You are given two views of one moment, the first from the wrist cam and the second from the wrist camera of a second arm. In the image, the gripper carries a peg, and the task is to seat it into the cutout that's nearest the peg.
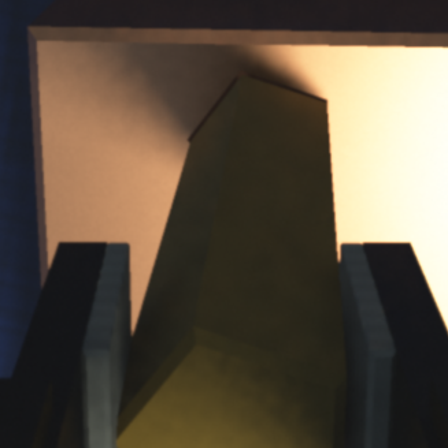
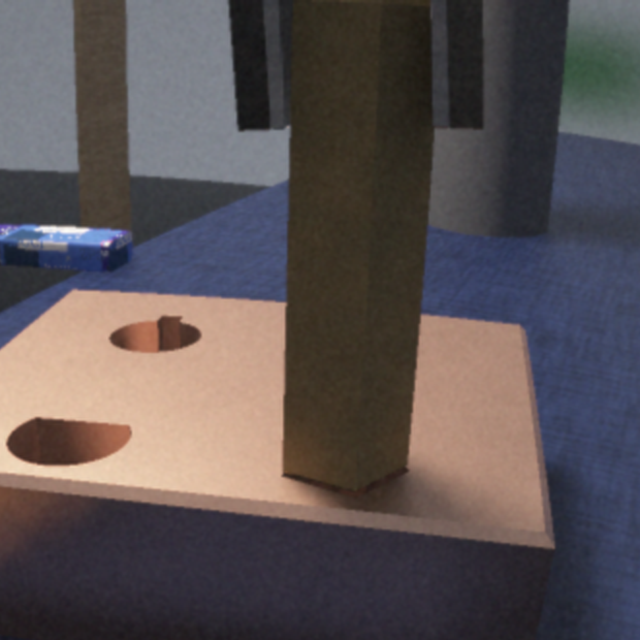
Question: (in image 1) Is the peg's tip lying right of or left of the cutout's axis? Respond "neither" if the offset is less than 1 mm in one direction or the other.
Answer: neither
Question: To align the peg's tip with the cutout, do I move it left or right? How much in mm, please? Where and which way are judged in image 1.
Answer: 0 mm
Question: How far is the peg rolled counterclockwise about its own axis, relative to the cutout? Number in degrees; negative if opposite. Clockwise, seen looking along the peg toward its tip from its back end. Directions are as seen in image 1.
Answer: 0.0
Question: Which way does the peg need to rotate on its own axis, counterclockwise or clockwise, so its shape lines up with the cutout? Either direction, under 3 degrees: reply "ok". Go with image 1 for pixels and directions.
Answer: ok
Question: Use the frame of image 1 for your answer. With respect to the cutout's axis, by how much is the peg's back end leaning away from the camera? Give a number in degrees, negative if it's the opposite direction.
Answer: 0.0
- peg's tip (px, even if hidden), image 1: [265, 142]
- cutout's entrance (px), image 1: [264, 141]
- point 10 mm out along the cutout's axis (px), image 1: [261, 162]
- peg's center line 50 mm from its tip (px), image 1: [251, 276]
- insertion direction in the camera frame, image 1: [0.08, -0.29, 0.95]
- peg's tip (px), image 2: [341, 462]
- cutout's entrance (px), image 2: [342, 463]
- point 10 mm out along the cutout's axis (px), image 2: [345, 416]
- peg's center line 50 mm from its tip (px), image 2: [354, 203]
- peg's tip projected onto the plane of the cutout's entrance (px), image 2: [341, 463]
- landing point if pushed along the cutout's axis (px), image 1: [265, 141]
